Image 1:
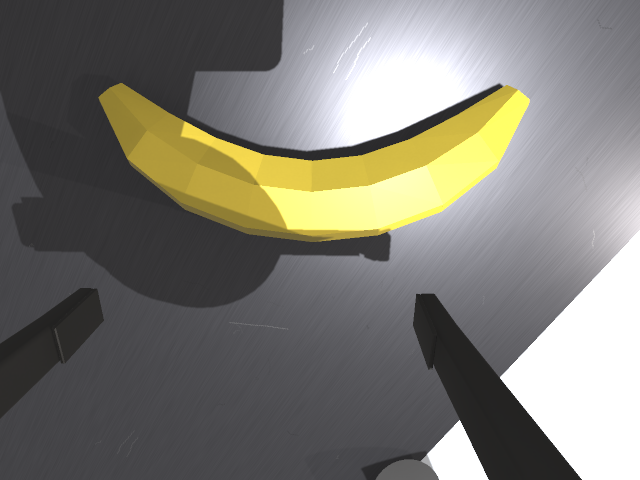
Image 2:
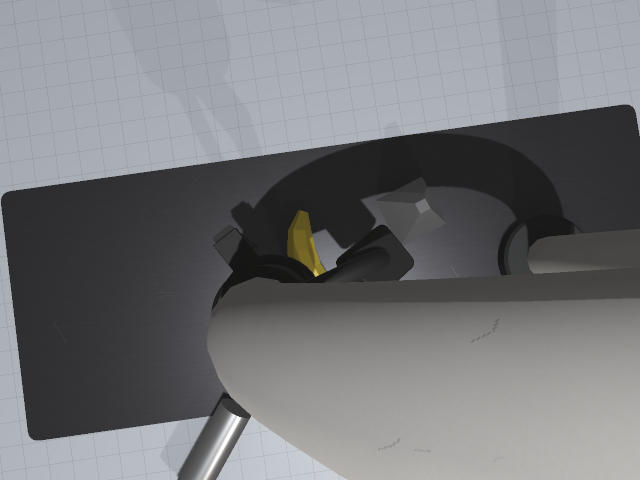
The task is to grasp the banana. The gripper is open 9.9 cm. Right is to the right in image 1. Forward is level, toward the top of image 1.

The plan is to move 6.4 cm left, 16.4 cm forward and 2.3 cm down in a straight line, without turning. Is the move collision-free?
No.
